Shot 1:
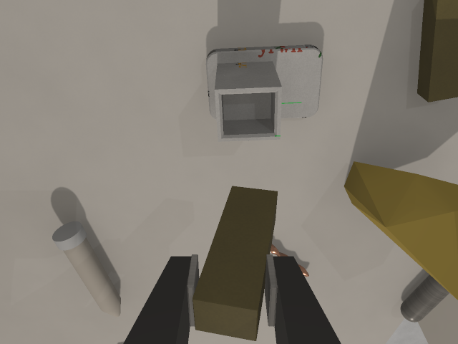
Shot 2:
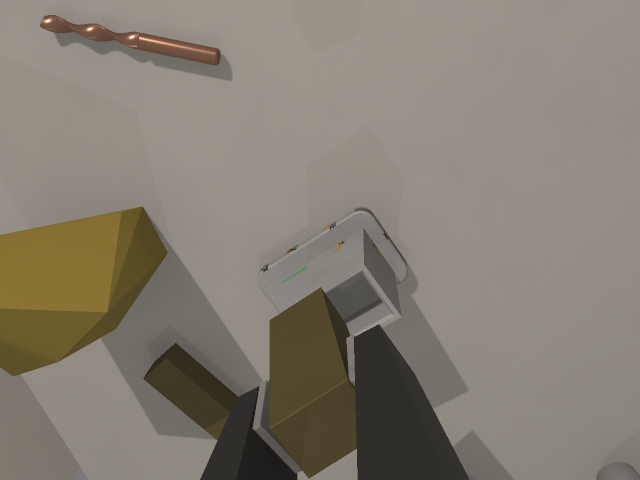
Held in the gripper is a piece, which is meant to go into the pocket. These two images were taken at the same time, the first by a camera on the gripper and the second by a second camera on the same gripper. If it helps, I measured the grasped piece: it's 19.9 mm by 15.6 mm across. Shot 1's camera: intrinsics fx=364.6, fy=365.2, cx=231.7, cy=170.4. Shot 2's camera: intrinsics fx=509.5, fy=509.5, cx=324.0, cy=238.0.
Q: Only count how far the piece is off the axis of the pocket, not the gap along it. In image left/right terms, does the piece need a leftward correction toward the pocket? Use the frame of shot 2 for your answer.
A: No
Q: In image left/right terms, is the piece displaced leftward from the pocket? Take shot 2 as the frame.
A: Yes
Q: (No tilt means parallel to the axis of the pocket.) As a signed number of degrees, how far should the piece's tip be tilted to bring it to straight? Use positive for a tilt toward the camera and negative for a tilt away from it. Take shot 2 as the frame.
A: +8°
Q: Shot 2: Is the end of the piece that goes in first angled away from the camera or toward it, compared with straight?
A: away
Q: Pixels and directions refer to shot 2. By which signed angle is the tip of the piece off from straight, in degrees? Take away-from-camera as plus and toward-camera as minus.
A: +8°
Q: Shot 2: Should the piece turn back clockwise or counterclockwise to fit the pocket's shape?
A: counterclockwise
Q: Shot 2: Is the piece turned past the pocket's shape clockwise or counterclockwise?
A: clockwise
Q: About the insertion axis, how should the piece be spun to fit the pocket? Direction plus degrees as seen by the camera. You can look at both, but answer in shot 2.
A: CCW 2°
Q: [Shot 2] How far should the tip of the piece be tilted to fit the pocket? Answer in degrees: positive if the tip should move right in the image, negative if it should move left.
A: +9°
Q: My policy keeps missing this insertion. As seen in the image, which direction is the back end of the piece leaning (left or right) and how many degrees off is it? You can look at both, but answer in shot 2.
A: Right, 9 degrees
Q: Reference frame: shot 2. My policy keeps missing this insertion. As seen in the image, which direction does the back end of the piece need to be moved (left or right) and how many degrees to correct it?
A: Left, 9 degrees
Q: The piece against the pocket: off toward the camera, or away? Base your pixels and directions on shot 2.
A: toward the camera
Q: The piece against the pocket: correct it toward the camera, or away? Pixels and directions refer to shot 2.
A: away
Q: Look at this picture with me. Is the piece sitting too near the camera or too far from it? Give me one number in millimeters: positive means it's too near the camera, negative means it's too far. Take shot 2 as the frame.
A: +17 mm
